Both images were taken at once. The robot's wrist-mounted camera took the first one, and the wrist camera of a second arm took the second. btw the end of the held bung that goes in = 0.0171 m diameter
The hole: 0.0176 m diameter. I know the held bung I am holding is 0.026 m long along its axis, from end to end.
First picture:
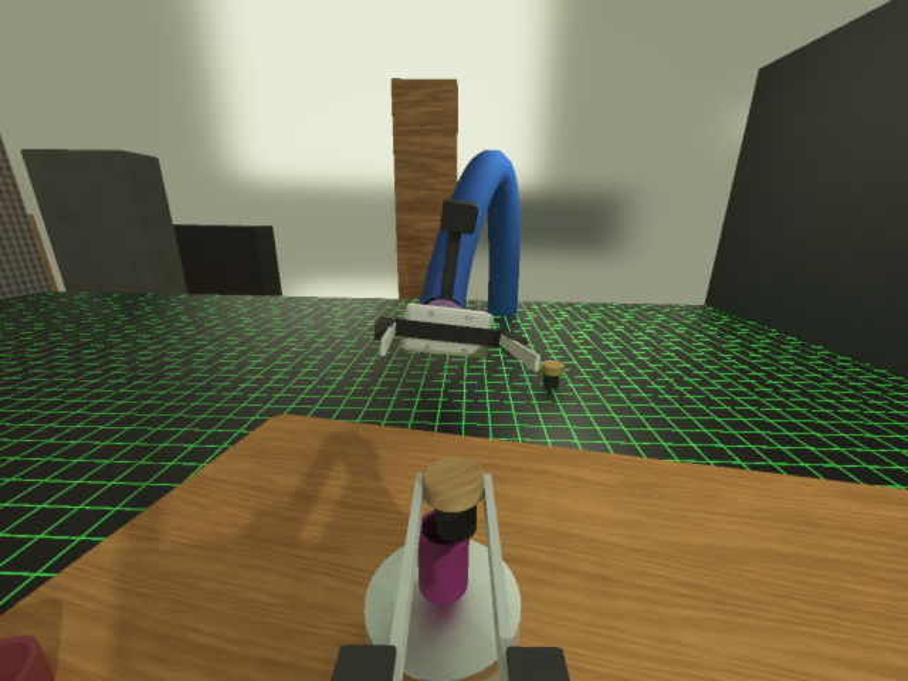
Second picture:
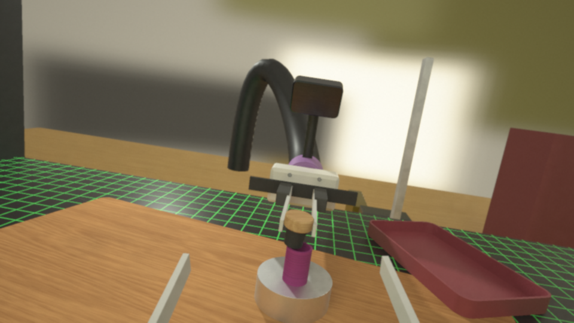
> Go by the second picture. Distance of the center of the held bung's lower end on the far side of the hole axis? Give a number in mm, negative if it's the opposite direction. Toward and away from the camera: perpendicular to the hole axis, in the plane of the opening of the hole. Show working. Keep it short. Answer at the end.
The second picture: lower end at [293, 243], hole at [299, 246]
The first picture: lower end at [457, 528], hole at [443, 527]
Let g be the gap along the axis, d the offset away from the second picture's camera, and s the offset to the right in the second picture
s ≈ -5.7 mm
In the second picture it looks 1.5 mm out along the axis: 0.9 g + 0.43 d + 0.01 s = 1.5
In the first picture it looks -0.4 mm out along the axis: 0.73 g - 0.68 d + 0.03 s = -0.4
Solving: g = 1.0 mm, d = 1.5 mm
So: 1.5
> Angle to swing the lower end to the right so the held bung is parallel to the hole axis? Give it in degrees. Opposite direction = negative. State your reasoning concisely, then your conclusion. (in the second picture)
Lower end at [293, 243]
20 mm back along its center line: [298, 222]
If it were straight, that would be at [296, 221]
The difference has a component of 2.3 px to the right
At about 1.23 px/mm, that's 2.3 / 1.23 = 1.9 mm
Its top leans asin(1.9 / 20) = 5° that way, so its lower end points to the left
So: 5
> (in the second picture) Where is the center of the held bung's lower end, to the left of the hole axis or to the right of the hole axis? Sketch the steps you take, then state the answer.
Lower end at [293, 243], hole at [299, 246]
Gap along the axis ≈ 1.0 mm
Pushed straight in, it lands at [292, 244]
Its miss has a component of 7.0 px to the left
Scale that way ≈ 1.21 px/mm
Offset = 7.0 / 1.21 = 5.8 mm
So: Left
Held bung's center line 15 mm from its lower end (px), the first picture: [454, 496]
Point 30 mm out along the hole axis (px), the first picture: [443, 464]
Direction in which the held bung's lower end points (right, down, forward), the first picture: [0.08, 0.96, 0.28]
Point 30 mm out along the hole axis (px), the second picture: [304, 212]
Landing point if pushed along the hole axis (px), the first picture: [457, 530]
